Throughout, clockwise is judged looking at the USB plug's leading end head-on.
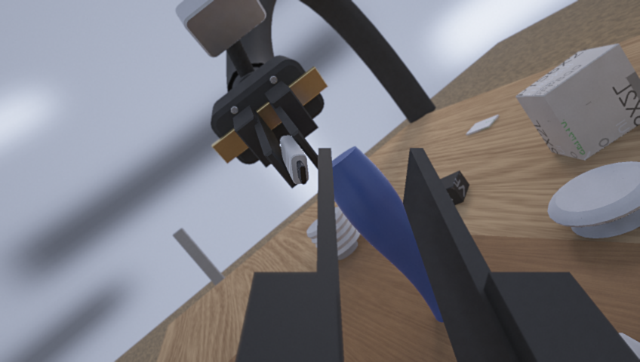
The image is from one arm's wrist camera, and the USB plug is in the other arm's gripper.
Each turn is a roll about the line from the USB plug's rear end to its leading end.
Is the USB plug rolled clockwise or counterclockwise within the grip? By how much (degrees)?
clockwise, 29.8°
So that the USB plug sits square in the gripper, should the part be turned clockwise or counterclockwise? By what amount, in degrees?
counterclockwise, 29.8°
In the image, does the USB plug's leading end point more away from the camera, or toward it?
toward
